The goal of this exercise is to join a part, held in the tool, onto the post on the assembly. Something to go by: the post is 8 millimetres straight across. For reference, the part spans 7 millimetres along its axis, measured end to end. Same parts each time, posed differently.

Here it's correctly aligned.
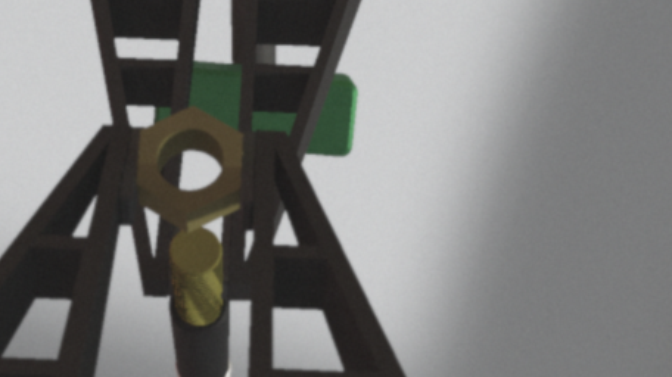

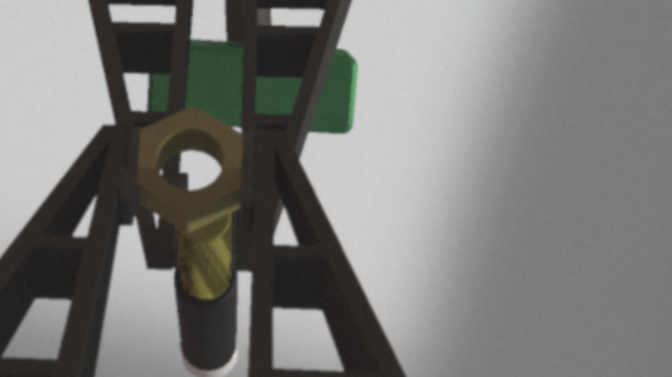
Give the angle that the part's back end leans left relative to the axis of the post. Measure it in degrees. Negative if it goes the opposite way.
0.0
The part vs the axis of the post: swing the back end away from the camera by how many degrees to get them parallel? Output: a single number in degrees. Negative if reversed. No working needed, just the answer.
0.0
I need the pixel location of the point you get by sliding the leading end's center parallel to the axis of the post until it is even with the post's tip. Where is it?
(193, 215)
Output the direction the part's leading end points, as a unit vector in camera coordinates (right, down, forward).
[-0.01, 0.40, 0.92]
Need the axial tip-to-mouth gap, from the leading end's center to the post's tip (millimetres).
12.2 mm

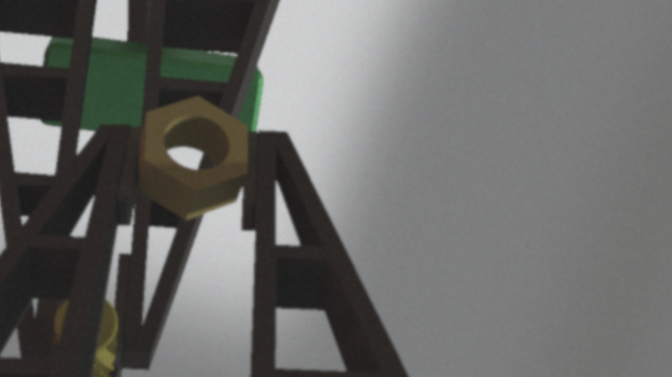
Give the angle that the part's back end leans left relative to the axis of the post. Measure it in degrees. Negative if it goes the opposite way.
-5.0
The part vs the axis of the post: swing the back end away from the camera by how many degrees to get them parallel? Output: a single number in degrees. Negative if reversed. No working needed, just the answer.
-15.5
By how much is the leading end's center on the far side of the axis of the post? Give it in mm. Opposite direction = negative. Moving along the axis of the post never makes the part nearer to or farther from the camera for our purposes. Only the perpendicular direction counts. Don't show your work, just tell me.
20.3
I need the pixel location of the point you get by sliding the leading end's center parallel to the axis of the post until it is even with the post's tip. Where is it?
(185, 179)
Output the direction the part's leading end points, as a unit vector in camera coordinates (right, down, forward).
[-0.22, 0.57, 0.79]
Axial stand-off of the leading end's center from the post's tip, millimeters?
Hard to tell from nearly end-on: about 0 to 12 mm. A side view would settle it.

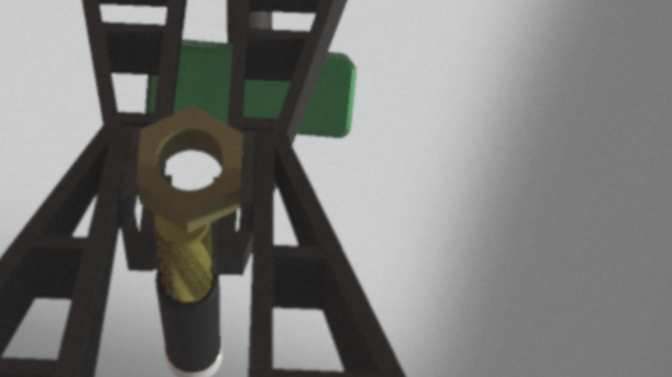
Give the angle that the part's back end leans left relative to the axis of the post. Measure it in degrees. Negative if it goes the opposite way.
0.0
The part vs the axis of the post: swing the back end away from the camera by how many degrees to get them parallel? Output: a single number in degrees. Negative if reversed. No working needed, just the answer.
0.0
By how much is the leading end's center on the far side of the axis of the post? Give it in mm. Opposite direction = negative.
0.2
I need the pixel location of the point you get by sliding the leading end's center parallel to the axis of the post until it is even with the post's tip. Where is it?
(193, 215)
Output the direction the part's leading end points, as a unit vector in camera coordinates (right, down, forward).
[-0.01, 0.40, 0.92]
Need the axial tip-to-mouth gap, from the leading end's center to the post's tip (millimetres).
12.3 mm

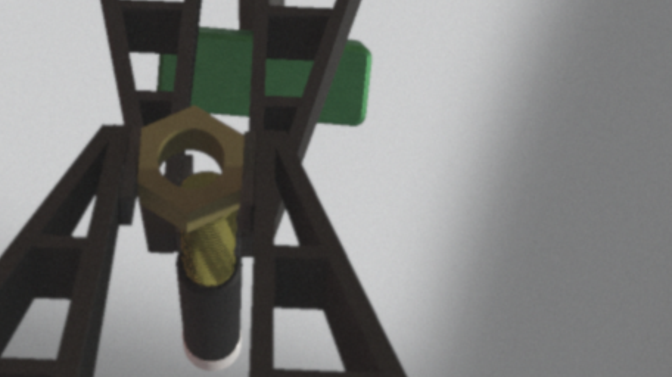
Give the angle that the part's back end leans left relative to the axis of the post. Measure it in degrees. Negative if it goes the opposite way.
-2.7
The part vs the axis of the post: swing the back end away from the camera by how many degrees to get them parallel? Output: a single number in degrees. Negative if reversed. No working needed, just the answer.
-0.2
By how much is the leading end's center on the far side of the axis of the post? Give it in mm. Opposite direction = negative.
0.5
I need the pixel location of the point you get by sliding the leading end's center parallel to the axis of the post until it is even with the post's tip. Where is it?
(191, 193)
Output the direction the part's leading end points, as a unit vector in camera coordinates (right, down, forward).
[-0.06, 0.41, 0.91]
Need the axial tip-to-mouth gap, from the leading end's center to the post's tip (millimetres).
4.6 mm

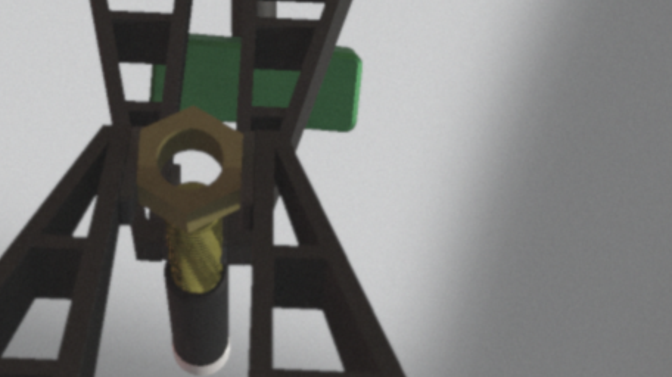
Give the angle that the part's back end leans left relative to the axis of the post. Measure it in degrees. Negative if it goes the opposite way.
-0.2
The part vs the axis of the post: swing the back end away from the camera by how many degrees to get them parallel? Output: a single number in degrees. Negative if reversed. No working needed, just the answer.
-0.1
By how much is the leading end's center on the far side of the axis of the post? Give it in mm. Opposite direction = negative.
0.0
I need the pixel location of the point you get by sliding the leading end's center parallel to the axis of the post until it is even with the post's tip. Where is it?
(192, 206)
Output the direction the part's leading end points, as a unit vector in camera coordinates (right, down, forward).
[-0.02, 0.40, 0.91]
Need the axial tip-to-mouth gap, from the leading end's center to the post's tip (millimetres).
8.8 mm
